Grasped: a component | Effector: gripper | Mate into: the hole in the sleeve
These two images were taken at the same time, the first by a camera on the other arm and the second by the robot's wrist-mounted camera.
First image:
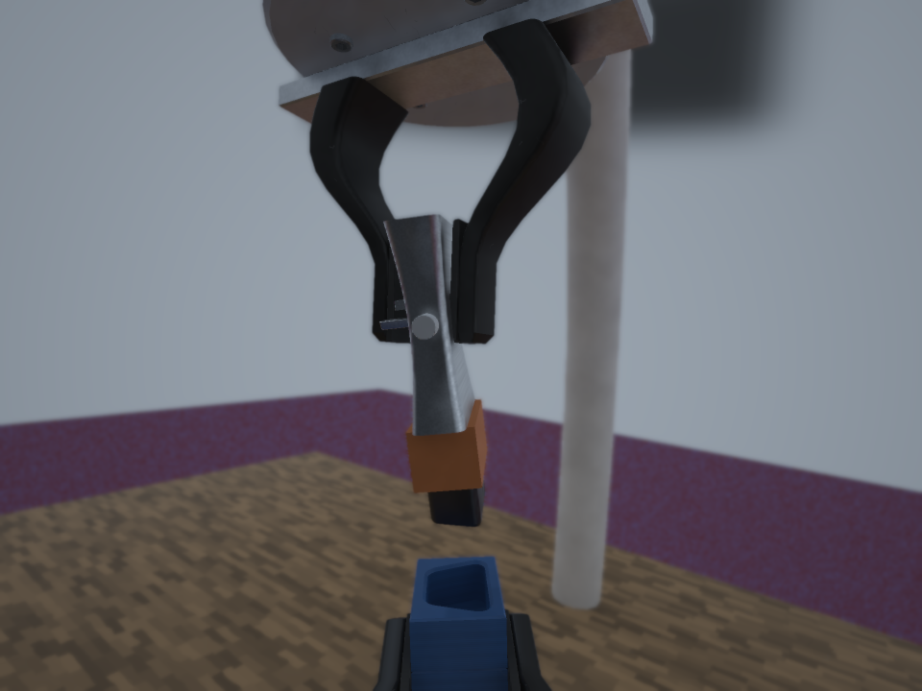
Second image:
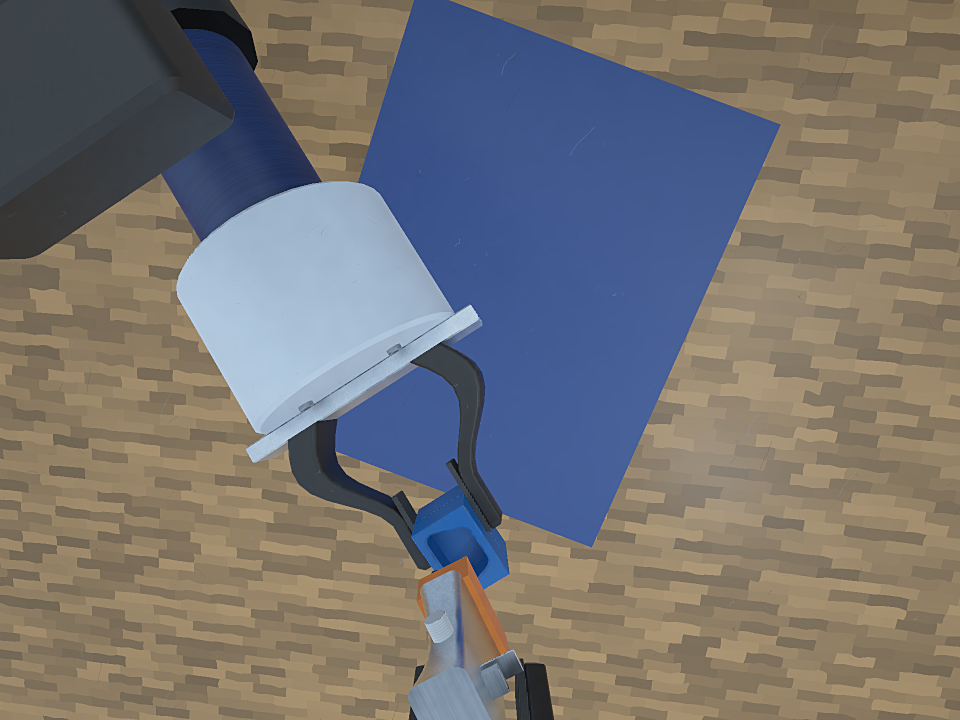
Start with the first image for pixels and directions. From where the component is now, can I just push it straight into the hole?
Not yet. Swing the component's tail end 5 degrees right and 3 degrees away from the camera, pivoting on its tip. Roll it 7 degrees counterclockwise, as seen from its tail end. Move the component 1.0 mm left and 3.0 mm toward the camera. Then slide it straight in.
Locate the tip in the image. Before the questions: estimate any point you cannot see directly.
[459, 510]
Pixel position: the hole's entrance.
[456, 584]
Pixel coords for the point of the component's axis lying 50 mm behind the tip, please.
[431, 293]
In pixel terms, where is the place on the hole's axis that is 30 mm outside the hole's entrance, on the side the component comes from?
[453, 454]
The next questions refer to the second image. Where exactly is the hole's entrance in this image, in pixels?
[460, 556]
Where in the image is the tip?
[461, 591]
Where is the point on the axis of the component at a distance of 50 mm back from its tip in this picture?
[468, 700]
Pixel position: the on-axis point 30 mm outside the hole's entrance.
[457, 608]
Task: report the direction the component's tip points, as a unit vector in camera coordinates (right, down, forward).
[-0.06, -0.03, 1.00]
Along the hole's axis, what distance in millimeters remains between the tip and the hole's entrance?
16.0 mm
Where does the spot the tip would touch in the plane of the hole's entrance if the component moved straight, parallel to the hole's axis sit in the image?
[463, 565]
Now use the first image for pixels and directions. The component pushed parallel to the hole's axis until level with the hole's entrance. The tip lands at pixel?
[461, 577]
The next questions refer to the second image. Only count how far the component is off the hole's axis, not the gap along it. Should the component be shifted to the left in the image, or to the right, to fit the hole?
It should be shifted to the left.
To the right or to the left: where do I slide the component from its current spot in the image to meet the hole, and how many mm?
To the left, 0.9 mm
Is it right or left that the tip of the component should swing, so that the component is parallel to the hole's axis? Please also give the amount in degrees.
Right, 3 degrees
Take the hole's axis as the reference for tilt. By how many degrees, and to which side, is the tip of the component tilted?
3° to the left
